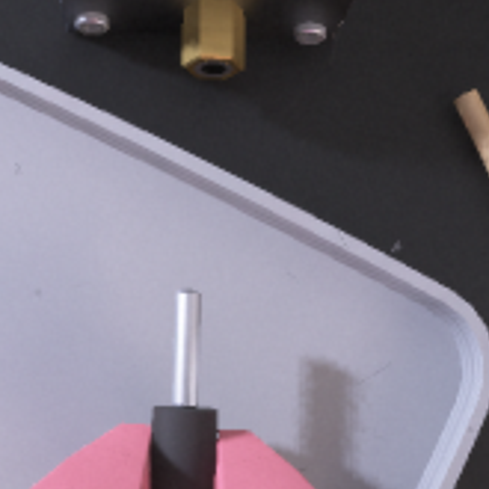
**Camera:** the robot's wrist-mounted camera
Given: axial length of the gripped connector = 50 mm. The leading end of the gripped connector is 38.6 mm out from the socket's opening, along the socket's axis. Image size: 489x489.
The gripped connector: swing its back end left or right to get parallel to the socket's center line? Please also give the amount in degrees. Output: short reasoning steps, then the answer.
Tip at [188, 290]
20 mm back along its center line: [184, 421]
If it were straight, that would be at [187, 421]
The difference has a component of 2.6 px left
At about 6.61 px/mm, that's 2.6 / 6.61 = 0.4 mm
Its back end leans asin(0.4 / 20) = 1° that way, so its tip points right
So: Right, 1°
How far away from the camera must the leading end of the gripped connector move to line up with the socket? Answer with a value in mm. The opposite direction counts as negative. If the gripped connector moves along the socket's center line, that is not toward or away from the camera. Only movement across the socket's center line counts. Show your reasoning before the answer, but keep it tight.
Tip at [188, 290], socket at [213, 68]
Gap along the axis ≈ 38.6 mm
Pushed straight in, it lands at [191, 57]
Its miss has a component of 10.9 px closer to the camera
Scale that way ≈ 2.48 px/mm
Offset = 10.9 / 2.48 = 4.4 mm
So: +4.4
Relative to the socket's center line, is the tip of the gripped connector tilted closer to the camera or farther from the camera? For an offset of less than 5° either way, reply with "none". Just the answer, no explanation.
none
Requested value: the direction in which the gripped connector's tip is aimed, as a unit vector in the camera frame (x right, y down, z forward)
[0.03, -0.99, 0.11]
